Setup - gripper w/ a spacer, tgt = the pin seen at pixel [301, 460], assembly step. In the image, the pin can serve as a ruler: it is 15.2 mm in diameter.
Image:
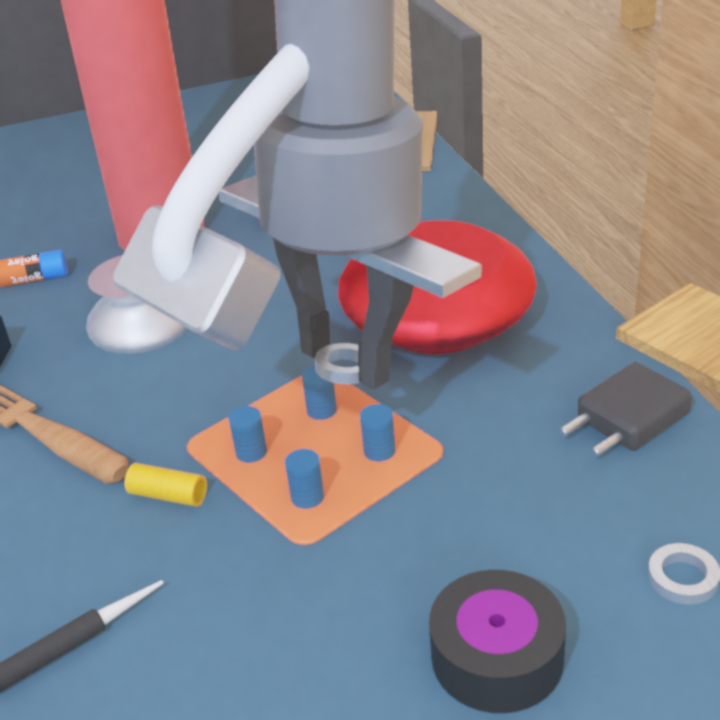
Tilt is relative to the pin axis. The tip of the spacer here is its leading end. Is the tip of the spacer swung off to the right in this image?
No.
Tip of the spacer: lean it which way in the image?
Right
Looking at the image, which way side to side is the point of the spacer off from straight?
Left
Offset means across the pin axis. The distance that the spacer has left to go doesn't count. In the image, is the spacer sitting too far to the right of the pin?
Yes
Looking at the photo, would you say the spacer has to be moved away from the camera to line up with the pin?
No
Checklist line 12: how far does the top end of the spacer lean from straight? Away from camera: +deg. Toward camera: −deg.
7°
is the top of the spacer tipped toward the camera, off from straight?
no
